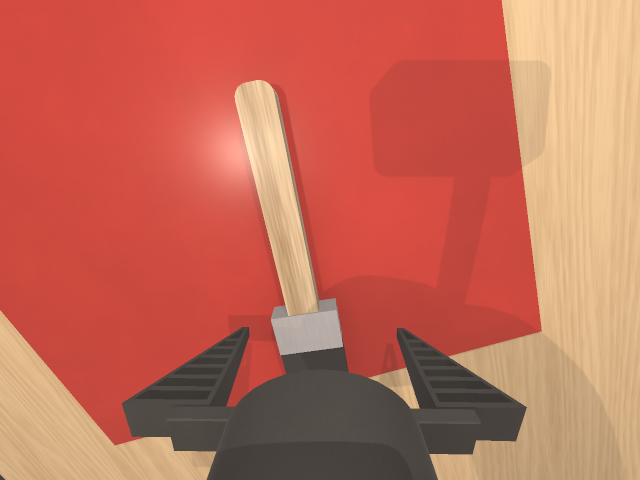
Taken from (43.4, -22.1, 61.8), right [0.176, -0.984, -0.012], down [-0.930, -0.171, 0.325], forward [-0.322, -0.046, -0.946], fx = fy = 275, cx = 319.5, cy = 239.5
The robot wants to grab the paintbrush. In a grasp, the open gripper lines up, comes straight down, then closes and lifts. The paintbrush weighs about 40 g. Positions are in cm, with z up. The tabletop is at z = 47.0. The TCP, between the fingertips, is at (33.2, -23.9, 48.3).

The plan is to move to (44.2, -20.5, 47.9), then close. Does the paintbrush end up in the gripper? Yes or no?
Yes

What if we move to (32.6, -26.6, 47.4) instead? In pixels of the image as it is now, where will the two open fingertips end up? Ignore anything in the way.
(293, 337) and (432, 338)
